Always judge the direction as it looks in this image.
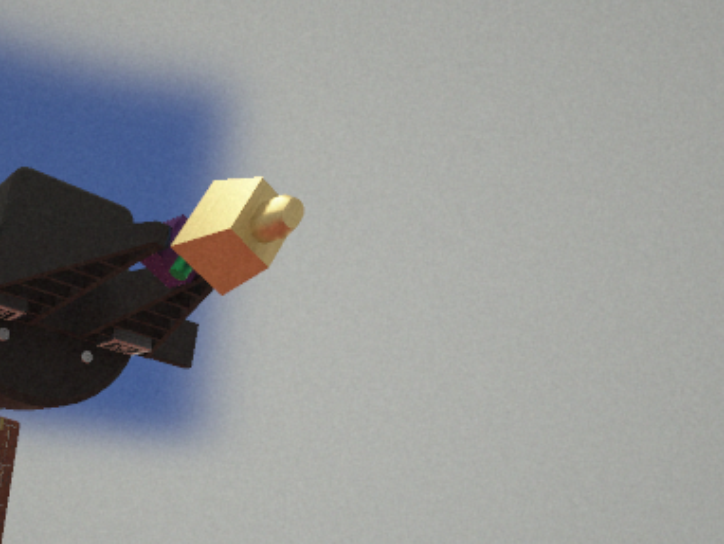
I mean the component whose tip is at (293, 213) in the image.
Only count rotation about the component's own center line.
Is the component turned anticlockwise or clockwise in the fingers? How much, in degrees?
22° clockwise
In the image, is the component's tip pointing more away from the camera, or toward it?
toward
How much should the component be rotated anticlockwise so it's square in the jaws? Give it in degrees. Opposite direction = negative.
22
